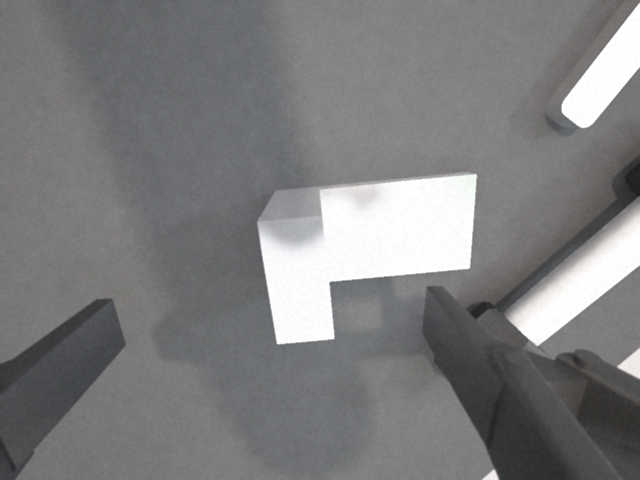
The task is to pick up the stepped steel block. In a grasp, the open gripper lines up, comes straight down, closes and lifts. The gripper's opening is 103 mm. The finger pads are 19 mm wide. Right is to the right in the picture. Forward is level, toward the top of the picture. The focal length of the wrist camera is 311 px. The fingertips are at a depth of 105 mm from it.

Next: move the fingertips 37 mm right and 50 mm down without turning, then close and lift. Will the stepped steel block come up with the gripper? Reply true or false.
true
